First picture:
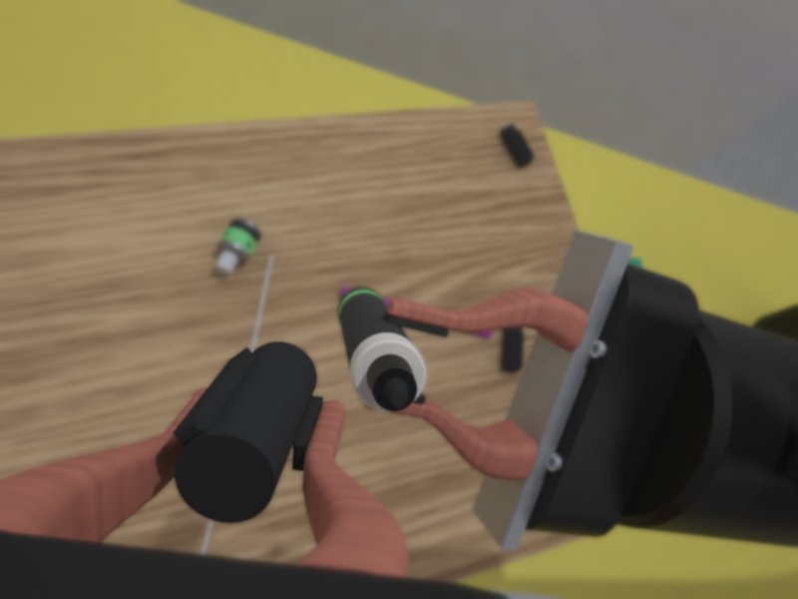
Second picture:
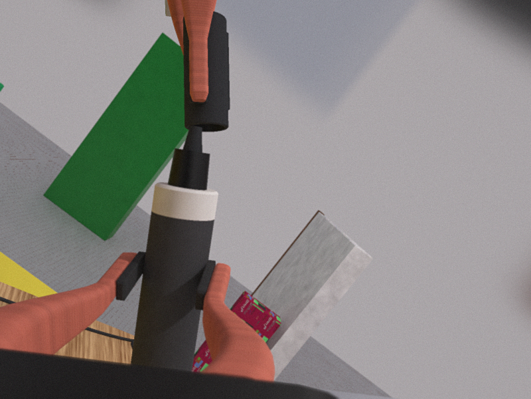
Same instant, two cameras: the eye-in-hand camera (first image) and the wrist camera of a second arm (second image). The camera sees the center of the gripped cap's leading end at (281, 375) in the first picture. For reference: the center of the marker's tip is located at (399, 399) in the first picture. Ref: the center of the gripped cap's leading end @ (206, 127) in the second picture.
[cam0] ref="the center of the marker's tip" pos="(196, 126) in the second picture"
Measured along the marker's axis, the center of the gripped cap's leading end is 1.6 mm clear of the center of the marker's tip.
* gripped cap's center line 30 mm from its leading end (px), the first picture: (234, 460)
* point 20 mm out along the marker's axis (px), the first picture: (415, 438)
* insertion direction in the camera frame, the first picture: [-0.13, -0.16, 0.98]
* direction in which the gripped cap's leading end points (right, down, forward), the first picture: [0.04, -0.29, 0.95]
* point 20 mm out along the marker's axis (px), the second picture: (207, 49)
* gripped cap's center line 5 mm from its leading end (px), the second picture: (206, 112)
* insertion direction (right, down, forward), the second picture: [-0.16, 0.98, 0.08]
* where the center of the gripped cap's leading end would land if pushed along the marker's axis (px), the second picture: (206, 132)
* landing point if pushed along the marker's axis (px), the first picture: (281, 372)

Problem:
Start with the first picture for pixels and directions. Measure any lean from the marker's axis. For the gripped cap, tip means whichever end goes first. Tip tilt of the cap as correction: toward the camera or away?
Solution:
As correction, the tip should be tilted 6° away from the camera.

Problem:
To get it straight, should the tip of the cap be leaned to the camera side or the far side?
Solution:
Lean it 6° to the far side.

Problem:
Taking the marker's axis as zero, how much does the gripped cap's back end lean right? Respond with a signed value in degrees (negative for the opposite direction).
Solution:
-11

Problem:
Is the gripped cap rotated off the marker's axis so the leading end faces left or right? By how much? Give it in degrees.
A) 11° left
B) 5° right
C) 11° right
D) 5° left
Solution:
C

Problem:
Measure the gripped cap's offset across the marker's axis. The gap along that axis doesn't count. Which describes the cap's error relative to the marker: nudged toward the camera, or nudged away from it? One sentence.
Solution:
It's nudged toward the camera.

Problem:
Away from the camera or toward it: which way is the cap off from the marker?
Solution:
toward
